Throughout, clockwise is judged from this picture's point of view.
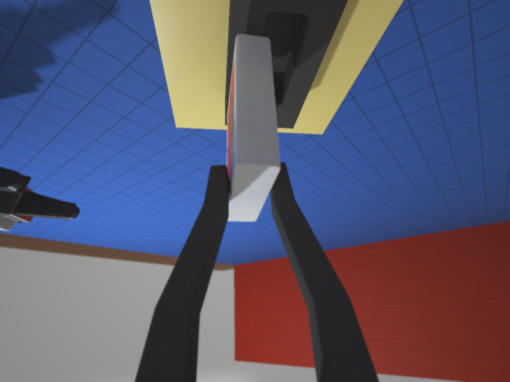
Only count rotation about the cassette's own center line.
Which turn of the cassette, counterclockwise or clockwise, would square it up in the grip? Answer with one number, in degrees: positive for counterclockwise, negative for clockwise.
10.1
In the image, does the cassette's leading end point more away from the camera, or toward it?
away
